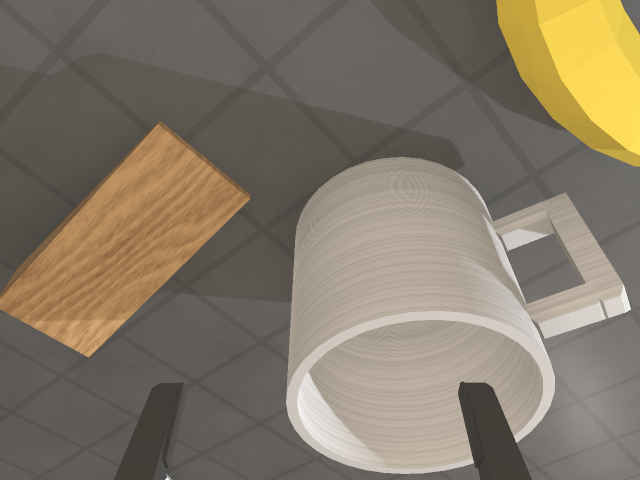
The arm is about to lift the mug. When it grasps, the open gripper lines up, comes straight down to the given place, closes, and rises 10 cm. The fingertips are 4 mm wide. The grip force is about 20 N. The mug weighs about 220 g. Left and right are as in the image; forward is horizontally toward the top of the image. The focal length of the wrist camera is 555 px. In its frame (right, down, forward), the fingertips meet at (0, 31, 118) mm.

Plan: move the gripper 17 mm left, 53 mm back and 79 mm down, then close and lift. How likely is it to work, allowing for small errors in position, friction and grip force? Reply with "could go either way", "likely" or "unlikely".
likely

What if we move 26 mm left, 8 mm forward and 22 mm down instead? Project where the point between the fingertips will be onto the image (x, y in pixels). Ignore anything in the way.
(211, 288)

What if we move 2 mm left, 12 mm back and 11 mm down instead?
(314, 378)
